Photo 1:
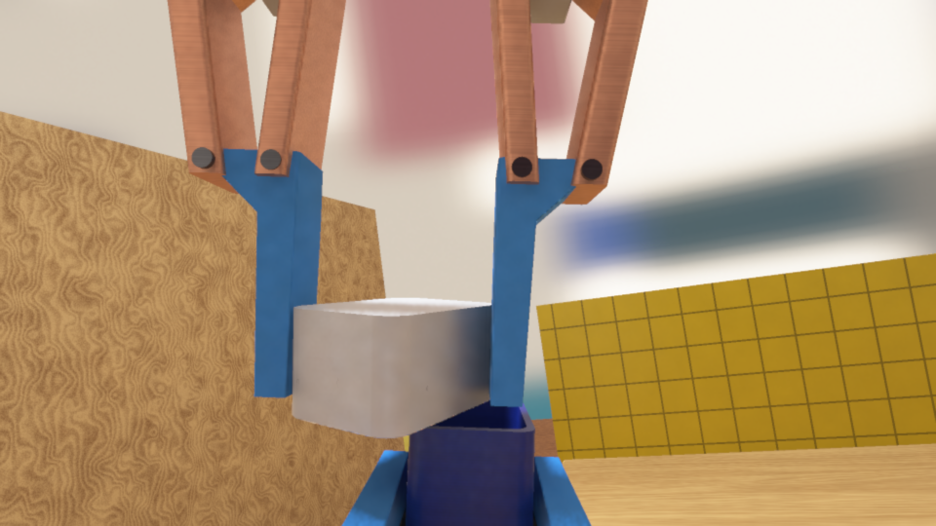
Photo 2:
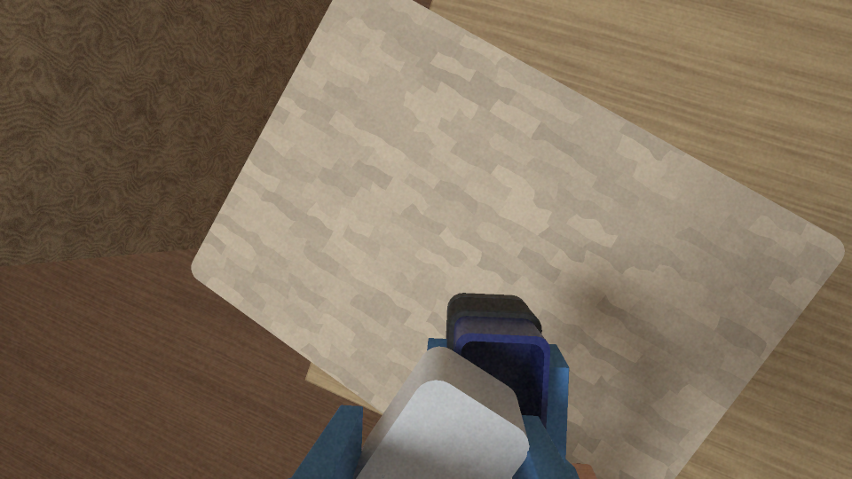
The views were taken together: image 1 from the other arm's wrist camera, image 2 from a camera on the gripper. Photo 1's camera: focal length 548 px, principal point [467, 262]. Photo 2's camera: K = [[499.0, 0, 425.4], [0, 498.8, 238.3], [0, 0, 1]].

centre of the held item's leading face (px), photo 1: [398, 405]
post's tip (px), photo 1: [472, 411]
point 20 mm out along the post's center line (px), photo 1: [475, 332]
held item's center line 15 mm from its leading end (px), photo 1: [399, 343]
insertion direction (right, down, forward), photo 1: [-0.03, 1.00, -0.07]
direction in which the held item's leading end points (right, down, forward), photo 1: [-0.02, 1.00, 0.01]
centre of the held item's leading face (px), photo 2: [439, 425]
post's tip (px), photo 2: [500, 399]
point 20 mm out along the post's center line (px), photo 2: [508, 428]
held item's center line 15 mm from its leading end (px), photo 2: [437, 453]
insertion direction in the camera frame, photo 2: [0.04, -0.05, 1.00]
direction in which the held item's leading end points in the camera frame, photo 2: [0.06, -0.13, 0.99]
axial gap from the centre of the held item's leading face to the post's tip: 2 mm
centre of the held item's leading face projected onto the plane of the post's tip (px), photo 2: [439, 421]
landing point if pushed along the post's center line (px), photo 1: [398, 415]
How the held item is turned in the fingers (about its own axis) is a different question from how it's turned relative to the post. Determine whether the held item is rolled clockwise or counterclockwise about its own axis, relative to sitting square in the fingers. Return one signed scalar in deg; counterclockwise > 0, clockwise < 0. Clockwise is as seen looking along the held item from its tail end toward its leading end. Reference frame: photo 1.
-31
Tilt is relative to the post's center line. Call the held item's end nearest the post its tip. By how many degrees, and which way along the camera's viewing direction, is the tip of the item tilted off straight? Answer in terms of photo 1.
4° away from the camera
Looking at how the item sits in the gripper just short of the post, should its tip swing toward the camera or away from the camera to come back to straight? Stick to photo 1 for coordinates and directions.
Its tip should swing 4° toward the camera.
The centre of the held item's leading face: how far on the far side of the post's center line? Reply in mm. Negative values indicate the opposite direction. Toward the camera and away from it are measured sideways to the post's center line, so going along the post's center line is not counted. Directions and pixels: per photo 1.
-7
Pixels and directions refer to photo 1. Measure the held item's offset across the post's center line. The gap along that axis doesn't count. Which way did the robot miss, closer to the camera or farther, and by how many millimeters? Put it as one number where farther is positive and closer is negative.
-7 mm
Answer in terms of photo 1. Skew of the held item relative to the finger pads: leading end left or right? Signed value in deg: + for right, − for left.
1
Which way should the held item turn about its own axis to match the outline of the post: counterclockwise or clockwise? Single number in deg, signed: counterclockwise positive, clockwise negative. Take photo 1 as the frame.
31
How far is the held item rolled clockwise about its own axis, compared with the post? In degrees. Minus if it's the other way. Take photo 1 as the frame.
31
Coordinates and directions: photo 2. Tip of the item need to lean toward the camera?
No
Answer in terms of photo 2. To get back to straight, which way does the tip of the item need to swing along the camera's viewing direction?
Away from the camera
